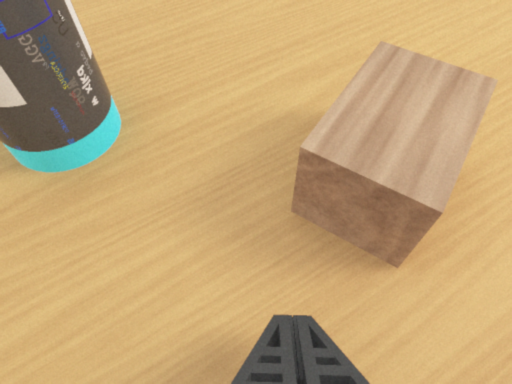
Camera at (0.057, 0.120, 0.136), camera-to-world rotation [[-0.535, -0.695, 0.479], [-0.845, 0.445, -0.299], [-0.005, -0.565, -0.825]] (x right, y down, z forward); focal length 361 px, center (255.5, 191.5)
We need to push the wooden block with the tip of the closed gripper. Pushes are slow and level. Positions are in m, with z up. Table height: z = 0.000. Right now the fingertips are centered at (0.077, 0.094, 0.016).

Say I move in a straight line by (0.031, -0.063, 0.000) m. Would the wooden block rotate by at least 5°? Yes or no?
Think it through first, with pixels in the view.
The push goes from (291, 326) to (372, 176).
In the view, it goes mostly up.
The center of mass is at (389, 149). Projected to the push's height, it's at (385, 157).
The push's line passes through the center of mass.
Pushing up, through the center of mass, slides it with almost no turn.
Answer: No

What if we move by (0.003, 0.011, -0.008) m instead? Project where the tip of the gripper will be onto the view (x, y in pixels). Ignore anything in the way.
(258, 343)

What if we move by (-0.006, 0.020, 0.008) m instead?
(246, 376)

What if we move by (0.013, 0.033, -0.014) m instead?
(188, 356)

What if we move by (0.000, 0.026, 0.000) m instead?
(219, 375)

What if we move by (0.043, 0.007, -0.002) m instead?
(209, 238)
